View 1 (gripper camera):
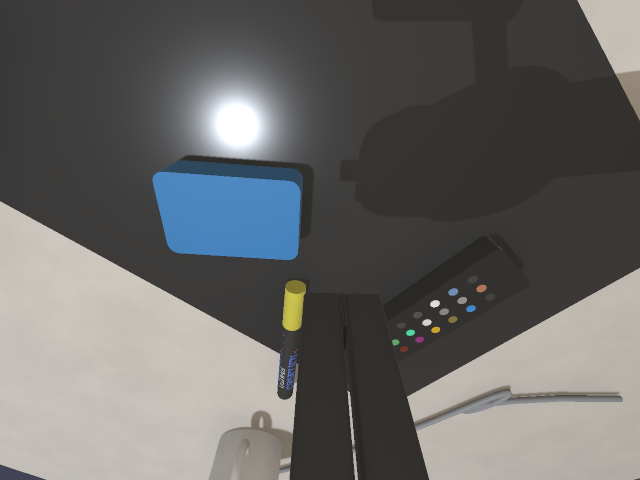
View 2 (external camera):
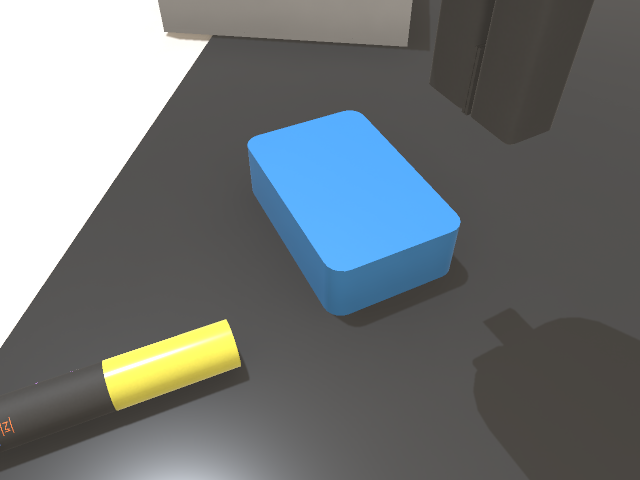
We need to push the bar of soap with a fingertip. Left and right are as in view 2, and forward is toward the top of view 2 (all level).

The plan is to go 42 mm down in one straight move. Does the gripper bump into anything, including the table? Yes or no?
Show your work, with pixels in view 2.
Path of the gripper's tip: [486, 106] to [456, 232]
Height above the table: 94 mm to 52 mm
Nothing is in the way.
Answer: No
